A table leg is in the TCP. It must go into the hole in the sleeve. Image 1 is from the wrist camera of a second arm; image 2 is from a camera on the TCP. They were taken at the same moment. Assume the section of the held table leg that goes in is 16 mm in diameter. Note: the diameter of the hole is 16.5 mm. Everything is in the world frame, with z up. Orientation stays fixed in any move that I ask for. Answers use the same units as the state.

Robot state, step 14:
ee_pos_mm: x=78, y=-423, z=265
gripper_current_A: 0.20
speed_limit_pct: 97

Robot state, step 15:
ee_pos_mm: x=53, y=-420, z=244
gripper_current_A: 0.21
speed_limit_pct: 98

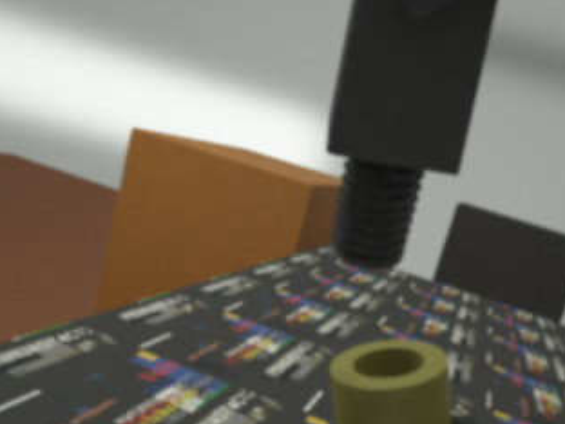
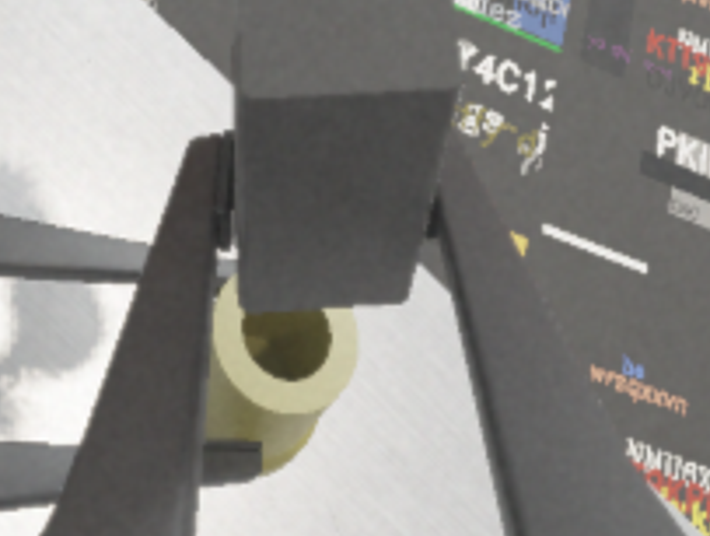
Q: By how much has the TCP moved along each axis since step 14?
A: x=-25, y=3, z=-21
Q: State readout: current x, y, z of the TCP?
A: x=53, y=-420, z=244
